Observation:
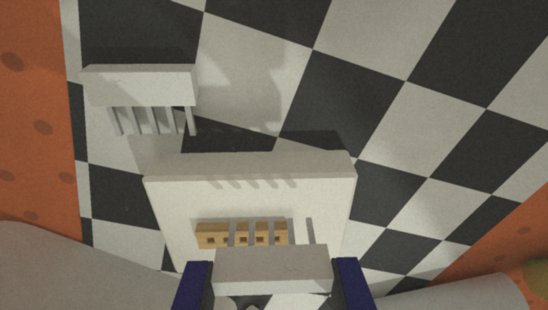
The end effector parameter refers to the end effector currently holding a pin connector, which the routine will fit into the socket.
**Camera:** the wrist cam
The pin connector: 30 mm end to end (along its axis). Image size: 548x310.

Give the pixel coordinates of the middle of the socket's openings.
(243, 240)

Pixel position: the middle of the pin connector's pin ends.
(271, 220)

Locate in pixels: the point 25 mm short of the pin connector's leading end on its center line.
(272, 274)

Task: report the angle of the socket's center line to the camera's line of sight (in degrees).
52.6 degrees

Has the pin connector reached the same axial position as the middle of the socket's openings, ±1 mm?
no

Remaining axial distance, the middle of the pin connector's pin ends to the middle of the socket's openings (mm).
7 mm

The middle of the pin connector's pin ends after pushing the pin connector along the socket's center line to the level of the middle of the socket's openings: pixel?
(270, 208)

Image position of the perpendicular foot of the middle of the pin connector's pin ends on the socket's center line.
(242, 251)

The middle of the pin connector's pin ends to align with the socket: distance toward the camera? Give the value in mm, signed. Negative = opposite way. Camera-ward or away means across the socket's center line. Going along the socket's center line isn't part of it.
-22

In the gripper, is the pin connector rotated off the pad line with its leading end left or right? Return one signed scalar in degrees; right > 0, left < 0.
-0.5

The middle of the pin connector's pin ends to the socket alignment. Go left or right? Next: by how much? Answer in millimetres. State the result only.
left, 12 mm

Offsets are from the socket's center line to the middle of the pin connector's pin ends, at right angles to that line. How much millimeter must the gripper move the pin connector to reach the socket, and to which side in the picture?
12 mm to the left

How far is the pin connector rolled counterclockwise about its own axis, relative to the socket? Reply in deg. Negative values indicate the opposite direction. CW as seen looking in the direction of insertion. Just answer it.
0.0

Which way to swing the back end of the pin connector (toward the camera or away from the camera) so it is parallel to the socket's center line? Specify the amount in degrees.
0.0 degrees
